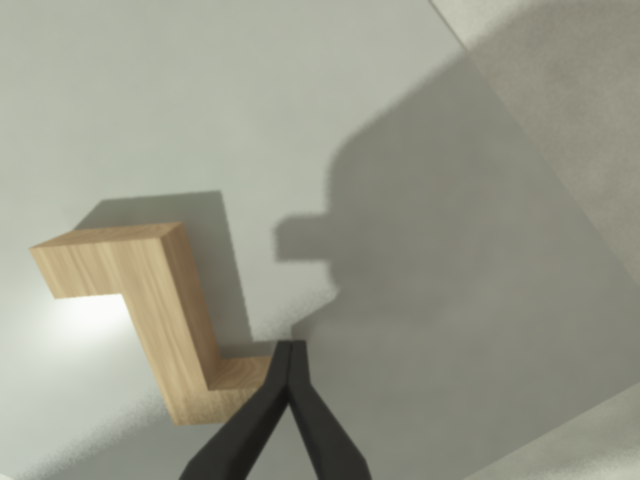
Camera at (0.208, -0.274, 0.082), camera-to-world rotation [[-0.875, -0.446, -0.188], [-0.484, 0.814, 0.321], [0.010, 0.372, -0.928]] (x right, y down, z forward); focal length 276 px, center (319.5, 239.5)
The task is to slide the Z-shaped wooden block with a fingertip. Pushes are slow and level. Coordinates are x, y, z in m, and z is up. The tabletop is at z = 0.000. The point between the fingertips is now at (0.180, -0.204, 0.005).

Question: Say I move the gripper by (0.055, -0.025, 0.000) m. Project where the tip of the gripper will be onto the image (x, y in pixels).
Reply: (163, 223)

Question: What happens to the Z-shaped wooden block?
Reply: It slides, and turns counterclockwise by about 10° (seen from above).
